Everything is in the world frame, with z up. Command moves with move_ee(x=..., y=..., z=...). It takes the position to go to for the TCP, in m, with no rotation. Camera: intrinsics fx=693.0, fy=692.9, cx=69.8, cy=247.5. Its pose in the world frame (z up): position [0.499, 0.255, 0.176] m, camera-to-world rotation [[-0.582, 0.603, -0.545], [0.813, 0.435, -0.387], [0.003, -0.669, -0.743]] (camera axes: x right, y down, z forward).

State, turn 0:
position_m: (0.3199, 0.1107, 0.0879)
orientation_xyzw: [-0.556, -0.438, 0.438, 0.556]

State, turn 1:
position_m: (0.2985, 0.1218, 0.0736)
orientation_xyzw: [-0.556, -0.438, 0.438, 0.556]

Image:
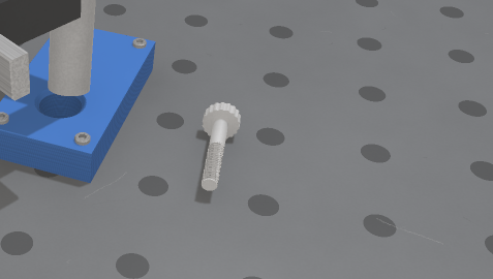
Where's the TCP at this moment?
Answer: (0.2985, 0.1218, 0.0736)
